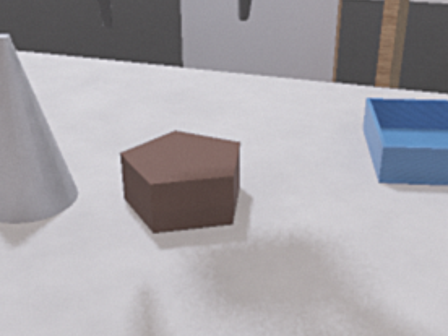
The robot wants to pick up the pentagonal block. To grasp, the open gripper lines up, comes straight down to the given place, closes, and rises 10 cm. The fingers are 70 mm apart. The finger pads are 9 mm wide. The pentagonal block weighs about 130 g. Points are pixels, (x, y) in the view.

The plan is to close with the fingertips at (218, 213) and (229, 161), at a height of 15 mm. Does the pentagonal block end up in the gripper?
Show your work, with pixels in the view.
Way in: clear.
The fingers overlap it by 20 mm from their tips.
Width at the pads: 56 mm
Once gripped, the pads press on it about 20° from head-on.
Weight: about 130 g
Center of mass: (184, 179), 26 mm horizontally from the middle of where it's gripped
The pads can hold that.
Answer: Yes
